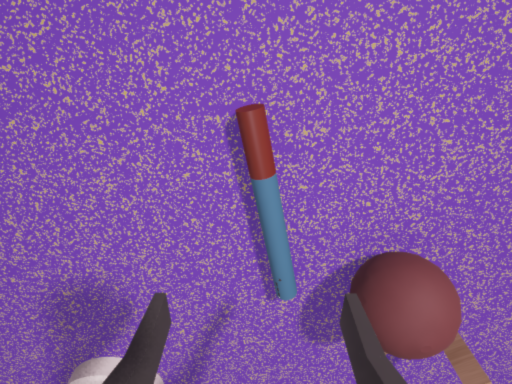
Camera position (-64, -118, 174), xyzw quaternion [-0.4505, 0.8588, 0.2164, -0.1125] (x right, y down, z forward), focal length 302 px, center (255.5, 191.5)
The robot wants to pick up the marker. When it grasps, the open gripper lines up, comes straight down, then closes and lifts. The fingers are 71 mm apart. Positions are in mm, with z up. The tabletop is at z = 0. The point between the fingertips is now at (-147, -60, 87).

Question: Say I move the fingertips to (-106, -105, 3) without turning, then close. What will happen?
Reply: It's held firmly, and lifts cleanly.

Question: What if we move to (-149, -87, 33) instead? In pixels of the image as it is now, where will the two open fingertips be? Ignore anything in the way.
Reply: (233, 210) and (363, 211)

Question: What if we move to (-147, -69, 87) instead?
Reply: (185, 299) and (361, 300)
